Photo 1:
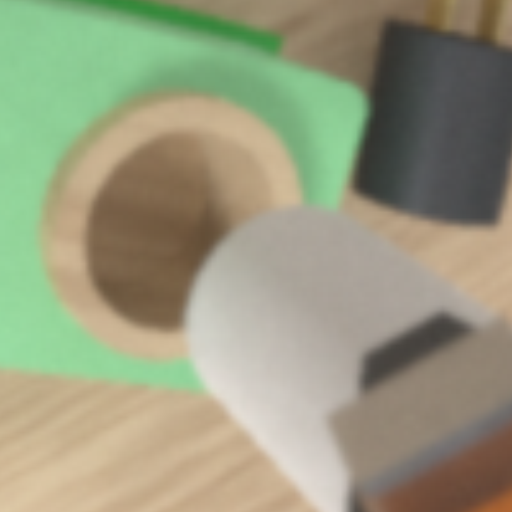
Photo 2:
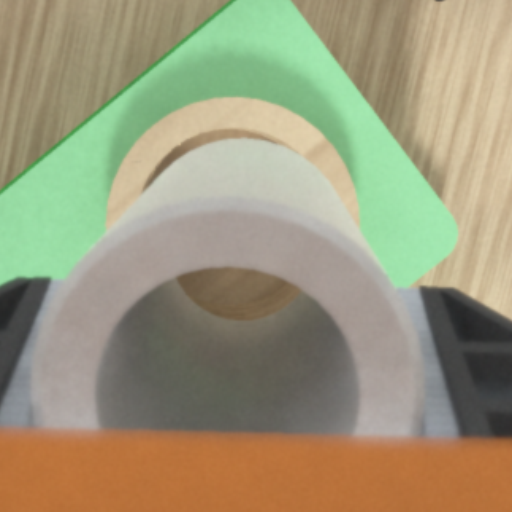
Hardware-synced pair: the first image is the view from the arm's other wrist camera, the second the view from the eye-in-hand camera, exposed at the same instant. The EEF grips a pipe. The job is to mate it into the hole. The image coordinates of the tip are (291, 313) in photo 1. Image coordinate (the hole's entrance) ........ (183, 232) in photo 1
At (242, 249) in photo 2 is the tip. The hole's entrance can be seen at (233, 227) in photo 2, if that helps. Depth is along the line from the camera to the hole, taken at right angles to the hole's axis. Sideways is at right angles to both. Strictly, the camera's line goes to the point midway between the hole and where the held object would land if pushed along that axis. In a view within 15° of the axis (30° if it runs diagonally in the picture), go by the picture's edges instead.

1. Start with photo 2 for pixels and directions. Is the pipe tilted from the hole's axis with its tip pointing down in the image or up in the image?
up
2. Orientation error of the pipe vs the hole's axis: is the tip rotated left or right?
right
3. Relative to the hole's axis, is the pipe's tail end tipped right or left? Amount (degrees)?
left, 3.2 degrees
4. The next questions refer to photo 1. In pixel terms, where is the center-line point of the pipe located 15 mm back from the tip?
(346, 359)
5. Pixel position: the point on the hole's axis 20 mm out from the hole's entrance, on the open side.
(247, 278)
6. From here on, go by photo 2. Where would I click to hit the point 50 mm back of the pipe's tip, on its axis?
(233, 338)
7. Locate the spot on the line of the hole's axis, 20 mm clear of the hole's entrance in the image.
(238, 238)
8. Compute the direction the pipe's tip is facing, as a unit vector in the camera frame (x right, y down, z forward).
[0.01, -0.23, 0.97]
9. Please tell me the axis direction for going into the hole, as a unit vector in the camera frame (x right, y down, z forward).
[-0.05, -0.17, 0.98]
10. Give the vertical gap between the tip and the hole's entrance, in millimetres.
32.3 mm
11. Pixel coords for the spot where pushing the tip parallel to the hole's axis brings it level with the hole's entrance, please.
(234, 230)
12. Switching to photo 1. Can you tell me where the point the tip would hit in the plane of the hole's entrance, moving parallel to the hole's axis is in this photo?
(181, 235)
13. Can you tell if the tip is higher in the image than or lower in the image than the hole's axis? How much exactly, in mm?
lower, 0.4 mm
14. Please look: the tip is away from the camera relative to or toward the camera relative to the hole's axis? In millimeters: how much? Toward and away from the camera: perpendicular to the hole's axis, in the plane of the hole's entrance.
0.0 mm
